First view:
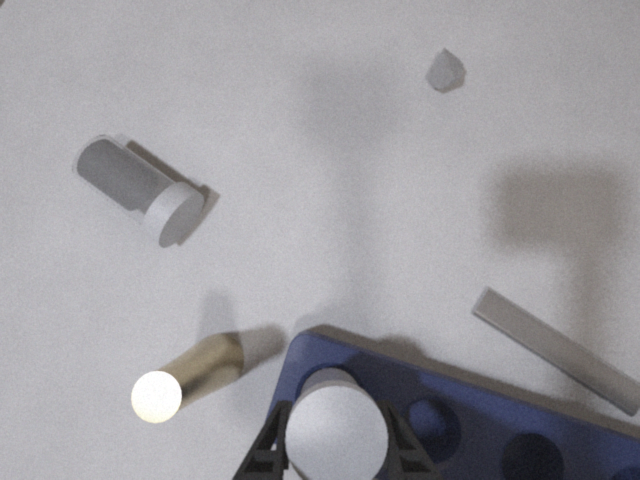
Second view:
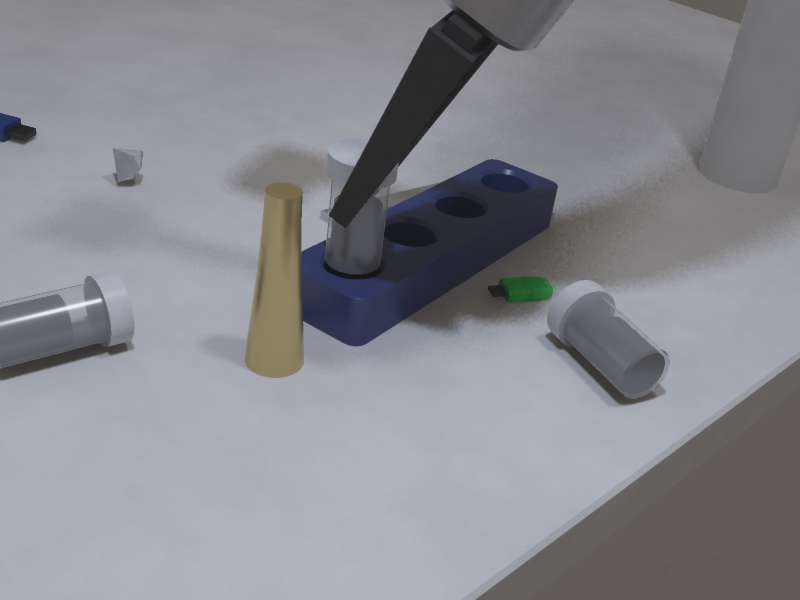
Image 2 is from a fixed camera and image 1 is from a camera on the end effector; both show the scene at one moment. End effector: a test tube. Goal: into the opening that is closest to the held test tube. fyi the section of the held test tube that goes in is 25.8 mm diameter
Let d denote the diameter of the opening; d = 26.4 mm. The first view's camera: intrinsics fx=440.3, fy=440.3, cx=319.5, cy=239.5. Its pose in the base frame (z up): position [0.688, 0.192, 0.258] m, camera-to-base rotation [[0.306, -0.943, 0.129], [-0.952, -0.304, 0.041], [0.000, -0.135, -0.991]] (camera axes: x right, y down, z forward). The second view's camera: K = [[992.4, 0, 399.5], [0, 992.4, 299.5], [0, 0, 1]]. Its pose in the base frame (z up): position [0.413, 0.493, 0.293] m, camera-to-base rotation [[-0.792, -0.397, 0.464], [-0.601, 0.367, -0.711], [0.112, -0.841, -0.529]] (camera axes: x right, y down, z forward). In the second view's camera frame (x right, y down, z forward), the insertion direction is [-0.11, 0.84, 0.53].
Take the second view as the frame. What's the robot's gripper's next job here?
It's lined up and straight, so guide it straight in.
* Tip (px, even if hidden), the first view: (330, 399)
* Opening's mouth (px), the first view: (330, 399)
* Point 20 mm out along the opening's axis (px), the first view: (331, 410)
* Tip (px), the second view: (352, 261)
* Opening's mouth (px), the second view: (352, 262)
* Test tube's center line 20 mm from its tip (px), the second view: (356, 223)
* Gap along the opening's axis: 0.3 mm
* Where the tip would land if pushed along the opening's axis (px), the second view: (352, 262)
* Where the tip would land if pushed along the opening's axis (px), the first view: (330, 398)
